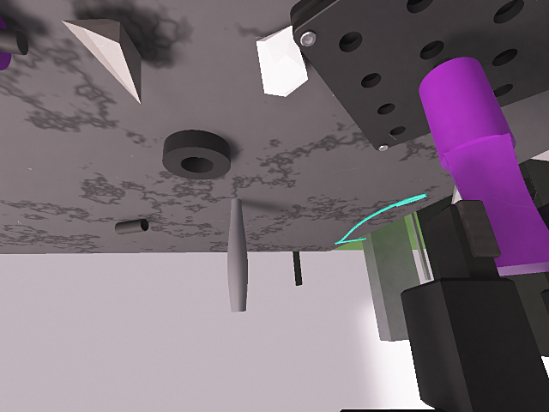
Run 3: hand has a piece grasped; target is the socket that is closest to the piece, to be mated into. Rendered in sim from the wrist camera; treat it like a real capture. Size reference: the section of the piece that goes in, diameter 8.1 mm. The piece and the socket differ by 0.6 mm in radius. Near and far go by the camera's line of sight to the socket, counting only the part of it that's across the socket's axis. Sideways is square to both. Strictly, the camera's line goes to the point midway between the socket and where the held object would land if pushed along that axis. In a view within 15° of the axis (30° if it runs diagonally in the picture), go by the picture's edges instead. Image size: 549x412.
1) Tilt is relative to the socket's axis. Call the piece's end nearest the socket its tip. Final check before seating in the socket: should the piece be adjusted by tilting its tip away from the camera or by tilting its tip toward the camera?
It should be adjusted by tilting its tip 5° toward the camera.
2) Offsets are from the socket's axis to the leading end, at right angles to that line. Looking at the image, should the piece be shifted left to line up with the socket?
Yes
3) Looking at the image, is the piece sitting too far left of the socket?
No
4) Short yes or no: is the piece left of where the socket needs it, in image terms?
No
